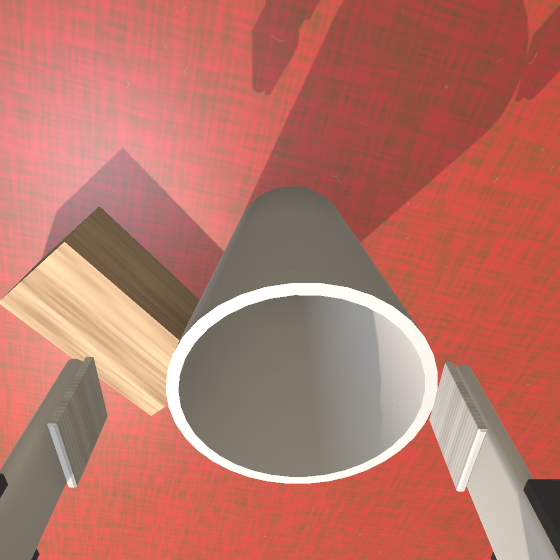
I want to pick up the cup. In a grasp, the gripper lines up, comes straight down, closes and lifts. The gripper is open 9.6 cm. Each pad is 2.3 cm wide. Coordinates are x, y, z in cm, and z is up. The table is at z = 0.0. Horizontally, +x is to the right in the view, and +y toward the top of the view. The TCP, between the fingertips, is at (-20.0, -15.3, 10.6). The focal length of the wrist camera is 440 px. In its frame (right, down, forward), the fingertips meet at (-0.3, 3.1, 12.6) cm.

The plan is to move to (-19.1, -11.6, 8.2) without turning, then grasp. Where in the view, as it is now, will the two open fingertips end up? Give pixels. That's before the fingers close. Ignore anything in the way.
(134, 234) and (463, 240)

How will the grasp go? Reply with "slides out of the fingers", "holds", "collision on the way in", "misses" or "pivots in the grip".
slides out of the fingers
